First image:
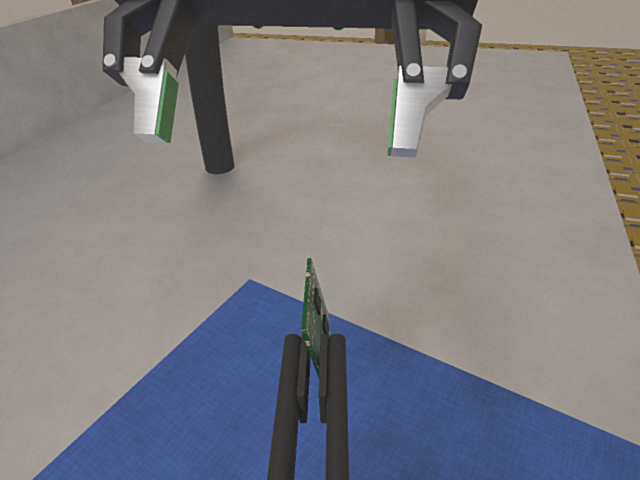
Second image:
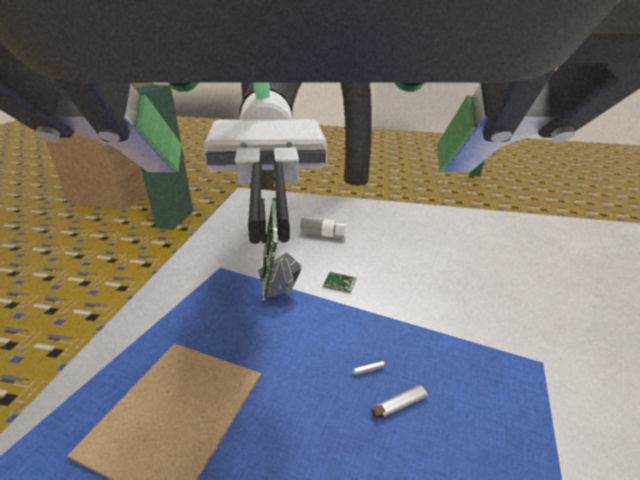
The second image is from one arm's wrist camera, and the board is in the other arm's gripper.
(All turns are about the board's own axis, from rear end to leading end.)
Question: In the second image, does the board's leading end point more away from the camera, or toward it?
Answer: toward
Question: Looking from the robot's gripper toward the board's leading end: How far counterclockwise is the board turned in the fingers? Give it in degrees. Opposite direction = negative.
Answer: +11
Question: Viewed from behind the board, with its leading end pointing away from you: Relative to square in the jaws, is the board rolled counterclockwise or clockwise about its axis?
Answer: counterclockwise
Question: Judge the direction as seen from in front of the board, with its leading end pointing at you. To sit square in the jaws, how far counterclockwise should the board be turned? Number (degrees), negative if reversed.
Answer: +11
